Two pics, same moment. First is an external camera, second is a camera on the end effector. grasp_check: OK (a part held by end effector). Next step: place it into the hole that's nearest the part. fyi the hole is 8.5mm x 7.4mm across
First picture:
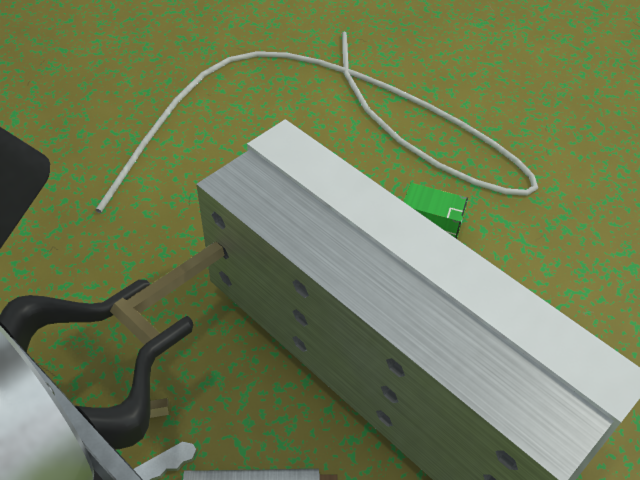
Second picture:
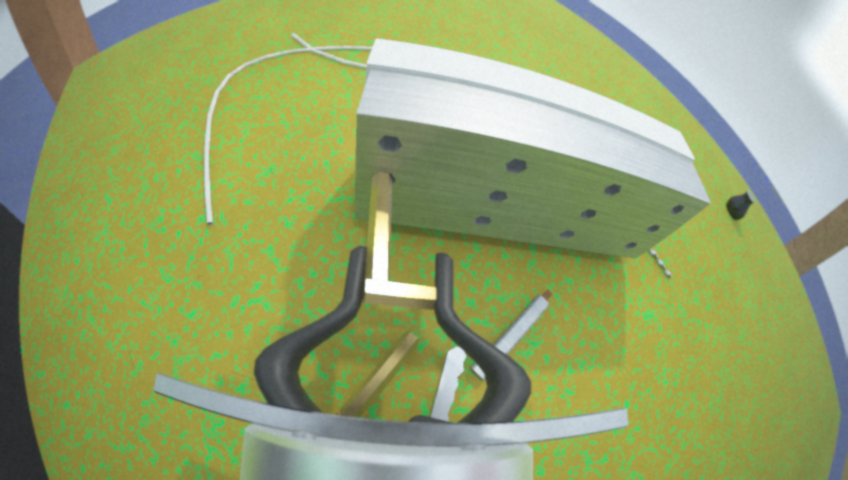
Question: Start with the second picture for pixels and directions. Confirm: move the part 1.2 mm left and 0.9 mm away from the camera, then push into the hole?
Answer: No. That move goes the wrong way. Tilt the part's tail end 4° left and 9° away from the camera, pivoting on its leading end. Twist it 8° counterclockwise, as seen from its tail end. Move the part 1.2 mm right and 0.9 mm away from the camera. Then push it straight in.
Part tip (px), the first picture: [218, 248]
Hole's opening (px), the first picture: [222, 251]
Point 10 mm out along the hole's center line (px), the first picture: [202, 264]
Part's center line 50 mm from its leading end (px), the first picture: [119, 315]
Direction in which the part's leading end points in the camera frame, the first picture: [0.63, -0.48, 0.61]
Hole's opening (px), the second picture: [385, 178]
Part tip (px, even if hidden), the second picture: [382, 178]
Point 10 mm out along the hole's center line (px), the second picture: [382, 200]
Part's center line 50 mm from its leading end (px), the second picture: [377, 300]
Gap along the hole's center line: 0.6 mm
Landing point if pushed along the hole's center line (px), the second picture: [382, 176]
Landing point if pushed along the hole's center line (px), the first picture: [220, 248]
